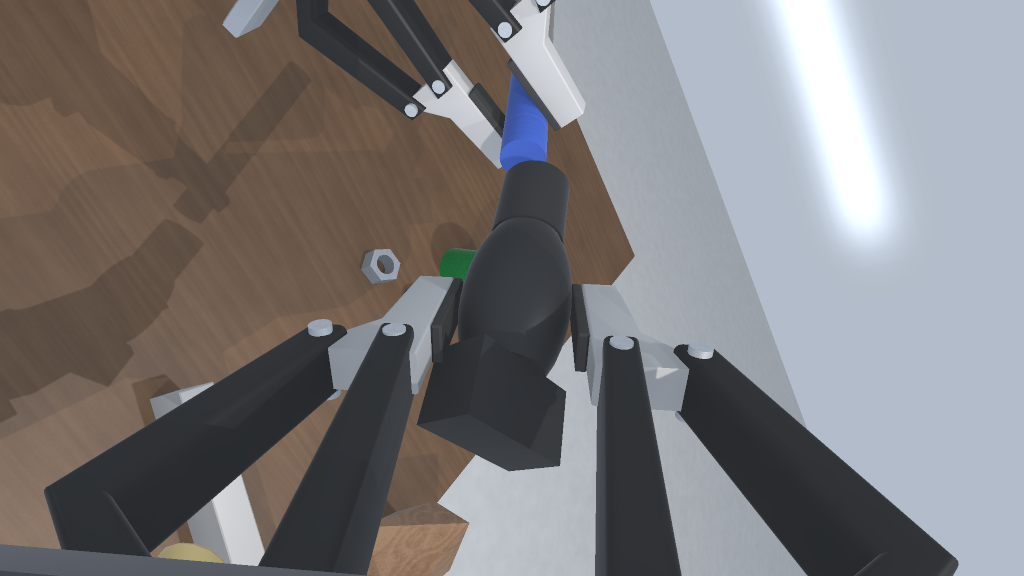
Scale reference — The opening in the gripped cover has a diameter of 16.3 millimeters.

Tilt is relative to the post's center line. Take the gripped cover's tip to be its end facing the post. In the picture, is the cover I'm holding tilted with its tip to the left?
No

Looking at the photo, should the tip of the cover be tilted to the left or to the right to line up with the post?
To the left.

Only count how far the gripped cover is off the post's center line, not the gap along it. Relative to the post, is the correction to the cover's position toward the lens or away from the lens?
Toward the lens

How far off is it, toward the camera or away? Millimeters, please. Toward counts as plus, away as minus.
-1.6 mm

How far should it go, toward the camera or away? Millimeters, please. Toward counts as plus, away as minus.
+1.6 mm

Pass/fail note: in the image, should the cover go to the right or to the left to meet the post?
To the left

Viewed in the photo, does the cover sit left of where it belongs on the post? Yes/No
No

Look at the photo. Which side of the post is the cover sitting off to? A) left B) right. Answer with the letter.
B
